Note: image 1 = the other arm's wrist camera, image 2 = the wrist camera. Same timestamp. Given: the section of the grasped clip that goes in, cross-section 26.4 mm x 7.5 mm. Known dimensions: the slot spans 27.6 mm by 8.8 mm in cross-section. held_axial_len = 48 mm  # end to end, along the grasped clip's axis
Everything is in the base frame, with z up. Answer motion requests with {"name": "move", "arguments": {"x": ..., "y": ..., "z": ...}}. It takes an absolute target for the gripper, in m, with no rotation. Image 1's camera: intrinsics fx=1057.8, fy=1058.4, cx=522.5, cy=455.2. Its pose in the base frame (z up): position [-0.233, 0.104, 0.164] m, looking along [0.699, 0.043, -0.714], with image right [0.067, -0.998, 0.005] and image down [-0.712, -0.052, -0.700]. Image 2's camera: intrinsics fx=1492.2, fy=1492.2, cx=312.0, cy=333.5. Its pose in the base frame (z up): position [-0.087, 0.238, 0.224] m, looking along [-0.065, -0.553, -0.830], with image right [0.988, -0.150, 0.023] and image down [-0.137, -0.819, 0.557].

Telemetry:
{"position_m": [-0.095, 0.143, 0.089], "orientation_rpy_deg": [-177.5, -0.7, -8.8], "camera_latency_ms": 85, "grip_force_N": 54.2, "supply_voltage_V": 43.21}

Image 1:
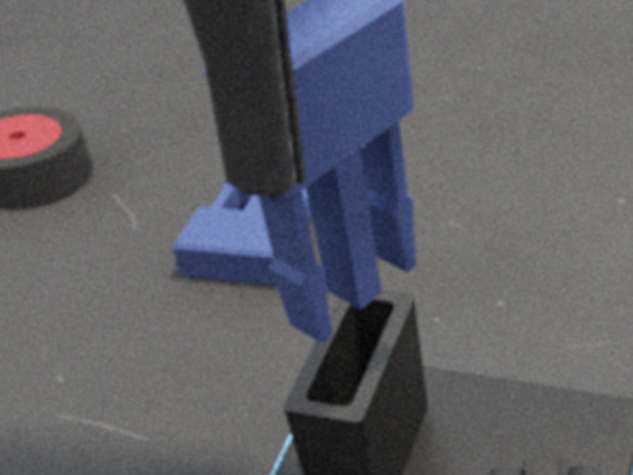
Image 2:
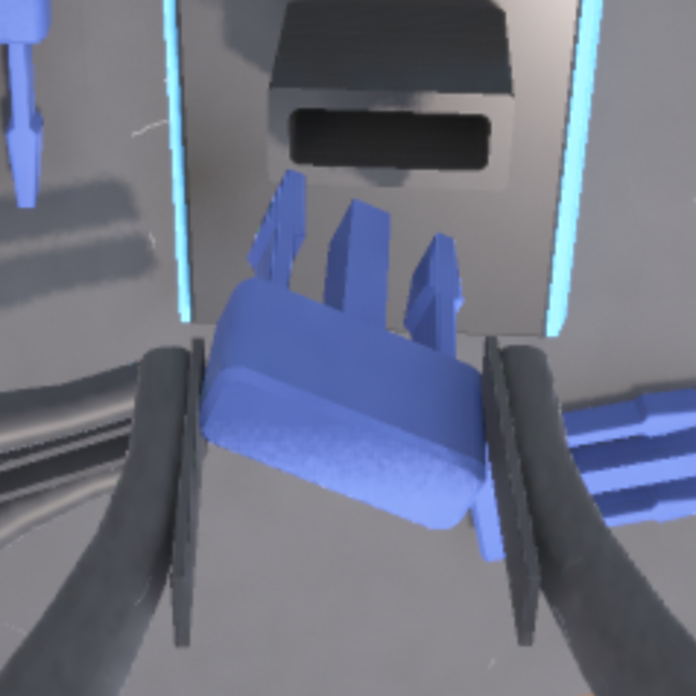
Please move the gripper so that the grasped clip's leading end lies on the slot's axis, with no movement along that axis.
{"name": "move", "arguments": {"x": -0.091, "y": 0.147, "z": 0.089}}
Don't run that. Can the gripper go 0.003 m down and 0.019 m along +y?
{"name": "move", "arguments": {"x": -0.095, "y": 0.162, "z": 0.086}}
